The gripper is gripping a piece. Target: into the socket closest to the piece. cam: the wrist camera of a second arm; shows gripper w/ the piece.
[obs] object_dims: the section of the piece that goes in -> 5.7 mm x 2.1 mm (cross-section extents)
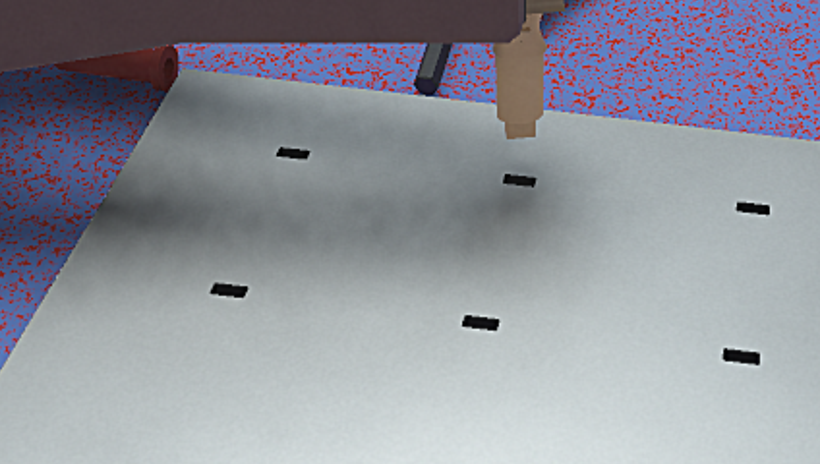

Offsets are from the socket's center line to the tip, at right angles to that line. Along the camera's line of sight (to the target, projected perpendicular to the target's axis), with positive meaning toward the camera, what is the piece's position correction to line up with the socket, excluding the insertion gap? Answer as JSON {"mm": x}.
{"mm": 4.3}
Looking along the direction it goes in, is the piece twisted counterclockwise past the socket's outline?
Yes.
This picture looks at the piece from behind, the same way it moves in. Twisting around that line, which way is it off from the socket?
Counterclockwise.
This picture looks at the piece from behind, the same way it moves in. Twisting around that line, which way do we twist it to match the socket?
Clockwise.
